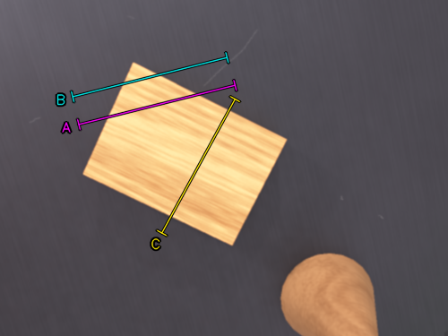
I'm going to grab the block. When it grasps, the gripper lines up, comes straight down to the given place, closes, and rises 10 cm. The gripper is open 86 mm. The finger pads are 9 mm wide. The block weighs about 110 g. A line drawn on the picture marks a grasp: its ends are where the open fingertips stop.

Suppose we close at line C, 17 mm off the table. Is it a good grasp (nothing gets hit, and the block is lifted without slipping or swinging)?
Yes.
